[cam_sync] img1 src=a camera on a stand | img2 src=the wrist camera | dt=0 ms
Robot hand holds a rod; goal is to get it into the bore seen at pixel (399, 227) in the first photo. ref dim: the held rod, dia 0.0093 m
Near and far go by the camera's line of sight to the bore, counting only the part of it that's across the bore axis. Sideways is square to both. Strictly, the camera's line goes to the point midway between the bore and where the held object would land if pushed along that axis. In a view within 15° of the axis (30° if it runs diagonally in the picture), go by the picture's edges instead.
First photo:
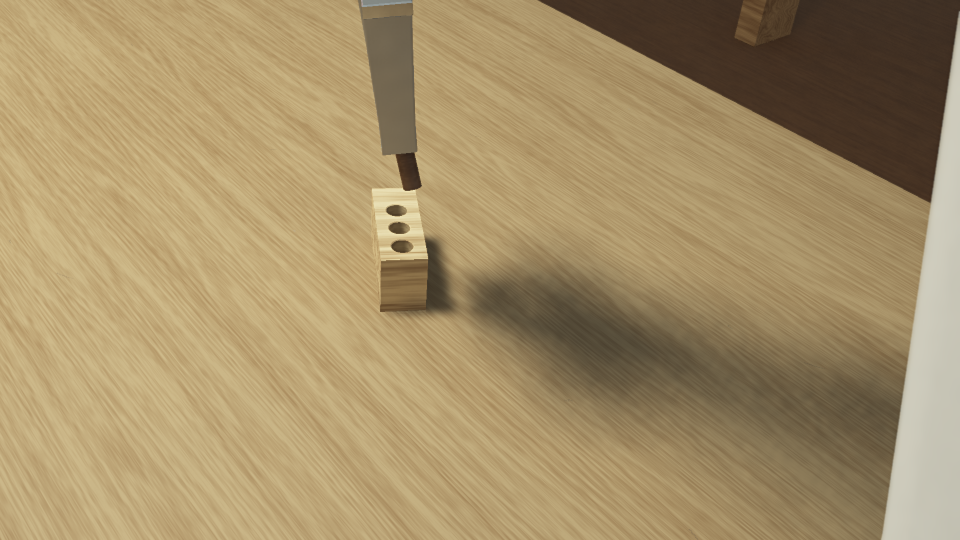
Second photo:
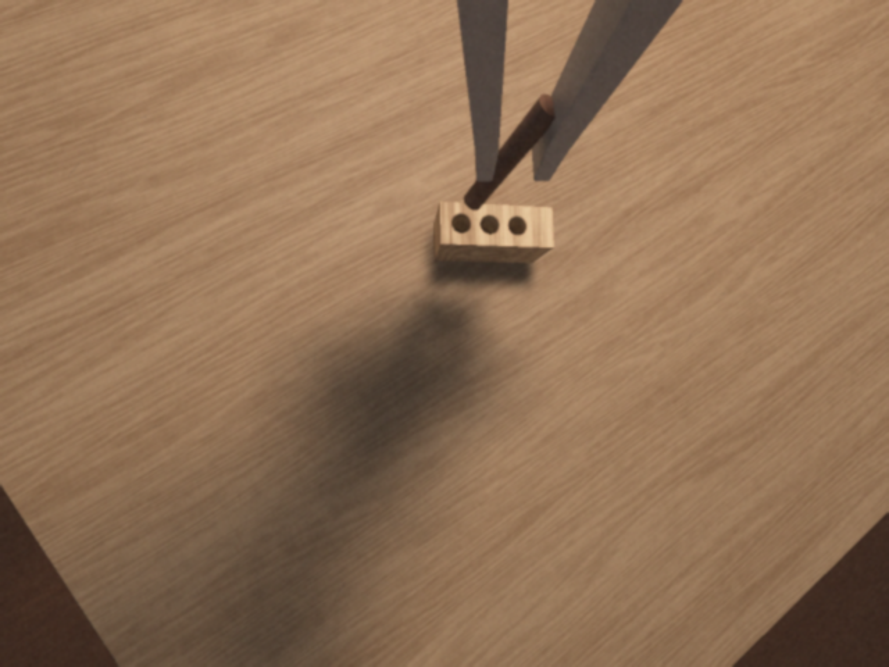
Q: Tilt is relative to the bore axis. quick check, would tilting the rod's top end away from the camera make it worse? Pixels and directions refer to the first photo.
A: yes

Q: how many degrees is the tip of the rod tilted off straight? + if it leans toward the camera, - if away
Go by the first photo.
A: +16°

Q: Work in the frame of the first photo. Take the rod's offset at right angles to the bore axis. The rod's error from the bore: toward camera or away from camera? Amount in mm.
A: Toward camera, 17.9 mm.

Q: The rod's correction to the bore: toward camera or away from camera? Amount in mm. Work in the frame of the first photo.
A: Away from camera, 17.9 mm.

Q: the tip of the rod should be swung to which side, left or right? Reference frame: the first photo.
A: left

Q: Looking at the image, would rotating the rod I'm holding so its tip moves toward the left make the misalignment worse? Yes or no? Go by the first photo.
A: No

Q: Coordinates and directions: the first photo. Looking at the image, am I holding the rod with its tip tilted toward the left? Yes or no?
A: No

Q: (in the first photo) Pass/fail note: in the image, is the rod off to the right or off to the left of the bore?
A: Off to the right

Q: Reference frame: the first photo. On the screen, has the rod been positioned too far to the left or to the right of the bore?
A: It has been positioned too far to the right.

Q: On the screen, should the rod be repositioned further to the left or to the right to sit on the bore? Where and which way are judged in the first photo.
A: It should be repositioned further to the left.
